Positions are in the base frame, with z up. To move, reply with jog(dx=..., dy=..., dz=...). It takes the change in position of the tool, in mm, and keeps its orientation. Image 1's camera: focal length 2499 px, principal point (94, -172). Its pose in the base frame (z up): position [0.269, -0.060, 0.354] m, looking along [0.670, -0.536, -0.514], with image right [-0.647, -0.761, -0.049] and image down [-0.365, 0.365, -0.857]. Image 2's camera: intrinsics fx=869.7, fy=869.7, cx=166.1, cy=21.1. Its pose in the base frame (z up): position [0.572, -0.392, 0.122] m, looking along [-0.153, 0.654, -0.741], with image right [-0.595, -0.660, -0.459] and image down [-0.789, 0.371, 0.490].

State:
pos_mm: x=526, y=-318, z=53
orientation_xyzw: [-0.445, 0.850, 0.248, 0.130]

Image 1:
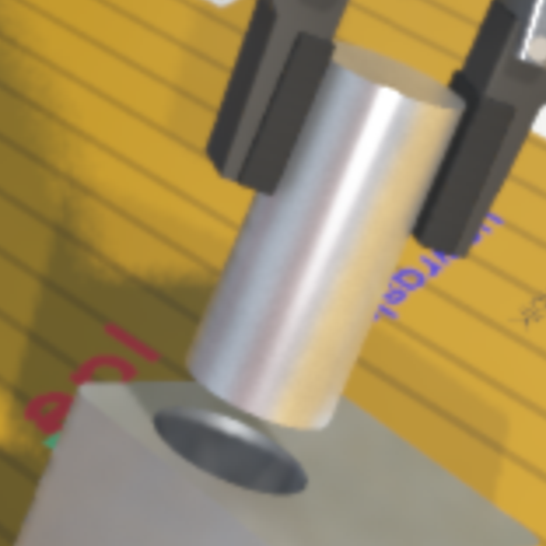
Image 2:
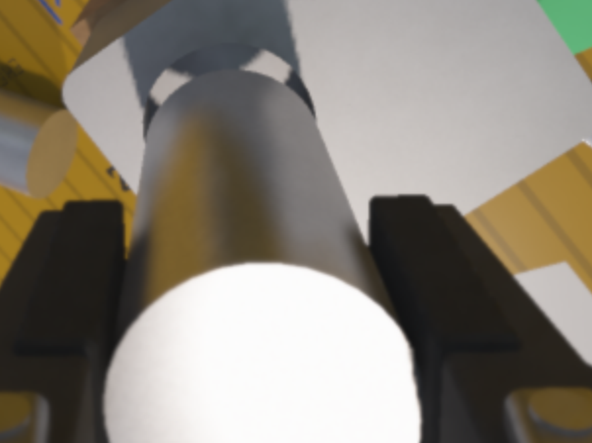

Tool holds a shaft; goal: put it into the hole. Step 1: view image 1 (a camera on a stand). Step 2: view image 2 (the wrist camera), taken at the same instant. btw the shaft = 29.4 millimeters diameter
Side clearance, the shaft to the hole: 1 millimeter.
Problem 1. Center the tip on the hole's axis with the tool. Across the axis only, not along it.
jog(dx=0, dy=0, dz=0)

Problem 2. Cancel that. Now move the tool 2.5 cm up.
jog(dx=0, dy=0, dz=25)

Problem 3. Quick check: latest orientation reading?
[-0.445, 0.850, 0.248, 0.130]
